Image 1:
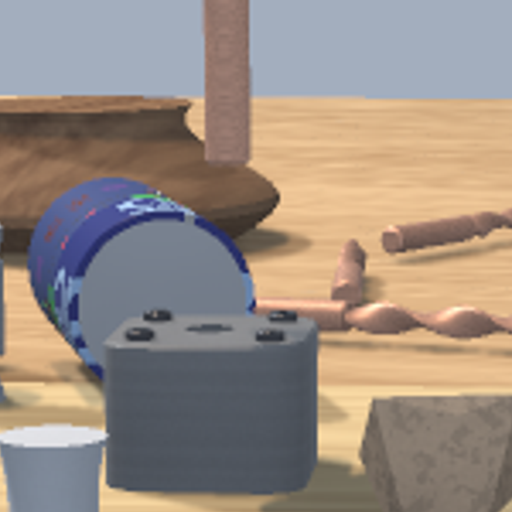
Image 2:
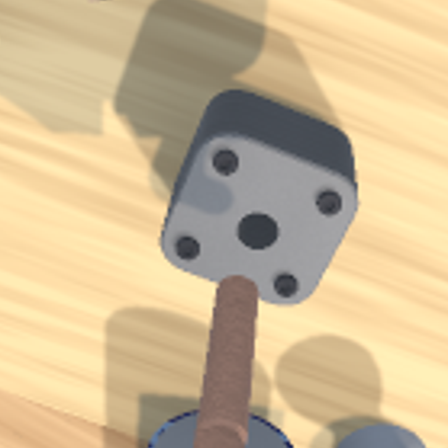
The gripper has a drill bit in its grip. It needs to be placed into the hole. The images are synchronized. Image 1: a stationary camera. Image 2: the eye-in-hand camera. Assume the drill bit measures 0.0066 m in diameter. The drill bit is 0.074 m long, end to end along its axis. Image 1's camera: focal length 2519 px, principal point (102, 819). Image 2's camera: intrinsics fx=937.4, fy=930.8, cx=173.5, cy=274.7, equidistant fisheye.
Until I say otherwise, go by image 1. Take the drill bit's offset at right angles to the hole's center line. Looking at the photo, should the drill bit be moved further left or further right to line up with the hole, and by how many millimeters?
Further left, 3 mm
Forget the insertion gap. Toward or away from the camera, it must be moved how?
Away from the camera
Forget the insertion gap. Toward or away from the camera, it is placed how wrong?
Too much toward the camera
